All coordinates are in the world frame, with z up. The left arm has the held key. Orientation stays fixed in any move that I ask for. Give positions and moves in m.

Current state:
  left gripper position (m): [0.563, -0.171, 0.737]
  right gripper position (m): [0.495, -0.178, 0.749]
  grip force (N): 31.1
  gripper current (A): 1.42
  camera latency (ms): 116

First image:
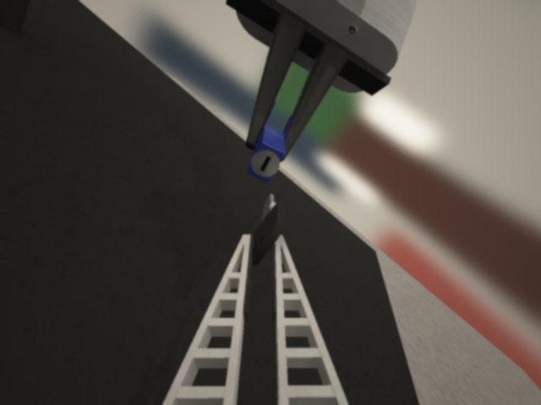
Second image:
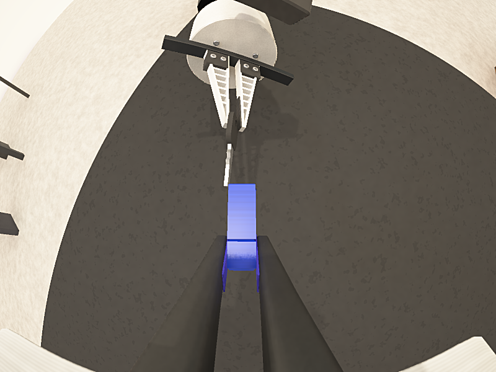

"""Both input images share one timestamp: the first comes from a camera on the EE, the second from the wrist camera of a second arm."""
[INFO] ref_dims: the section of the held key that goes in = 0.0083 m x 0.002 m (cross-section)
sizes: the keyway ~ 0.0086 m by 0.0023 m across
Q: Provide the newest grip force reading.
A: 31.1 N

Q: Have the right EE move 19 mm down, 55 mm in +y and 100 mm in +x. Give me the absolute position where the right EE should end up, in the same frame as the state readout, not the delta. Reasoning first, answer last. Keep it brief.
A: Now at [0.495, -0.178, 0.749]
Move by [0.100, 0.055, -0.019]
x: 0.495 + 0.100 = 0.595
y: -0.178 + 0.055 = -0.123
z: 0.749 - 0.019 = 0.730
Answer: [0.595, -0.123, 0.730]
